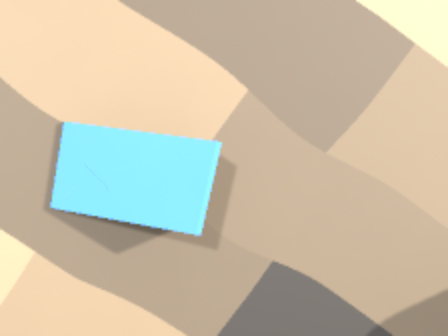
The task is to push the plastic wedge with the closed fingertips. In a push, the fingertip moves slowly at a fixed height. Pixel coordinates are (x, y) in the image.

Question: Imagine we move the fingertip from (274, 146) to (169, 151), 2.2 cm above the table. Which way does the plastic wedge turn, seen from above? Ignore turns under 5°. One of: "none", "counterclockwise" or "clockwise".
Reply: counterclockwise

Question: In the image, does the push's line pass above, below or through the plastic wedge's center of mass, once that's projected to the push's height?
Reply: Above it

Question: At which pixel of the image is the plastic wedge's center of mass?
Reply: (147, 178)
